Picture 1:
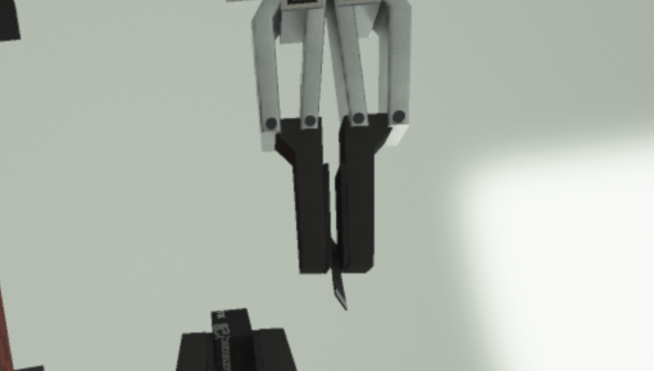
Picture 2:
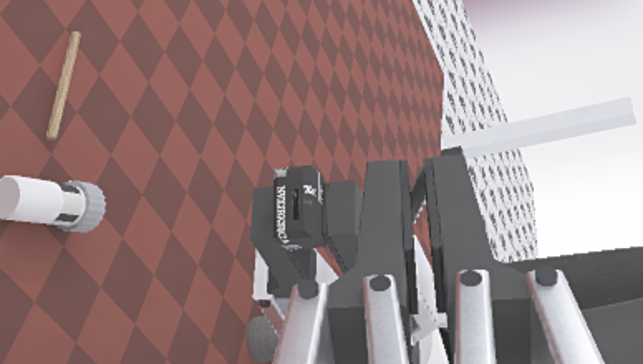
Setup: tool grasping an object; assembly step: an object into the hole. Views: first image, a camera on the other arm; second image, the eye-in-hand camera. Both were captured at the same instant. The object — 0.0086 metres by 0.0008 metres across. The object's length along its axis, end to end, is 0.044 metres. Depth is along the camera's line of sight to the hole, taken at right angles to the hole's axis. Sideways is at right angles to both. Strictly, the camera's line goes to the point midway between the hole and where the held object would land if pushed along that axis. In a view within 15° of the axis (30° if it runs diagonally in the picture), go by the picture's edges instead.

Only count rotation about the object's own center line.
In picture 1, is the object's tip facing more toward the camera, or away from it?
toward
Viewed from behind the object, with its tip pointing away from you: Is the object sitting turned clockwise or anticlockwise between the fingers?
clockwise
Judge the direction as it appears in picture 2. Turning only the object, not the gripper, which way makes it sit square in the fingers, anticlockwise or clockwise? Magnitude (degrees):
anticlockwise, 31°
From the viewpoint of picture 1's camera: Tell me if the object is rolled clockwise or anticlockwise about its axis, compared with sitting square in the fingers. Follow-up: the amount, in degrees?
anticlockwise, 31°
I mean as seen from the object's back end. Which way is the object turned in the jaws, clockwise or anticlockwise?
clockwise
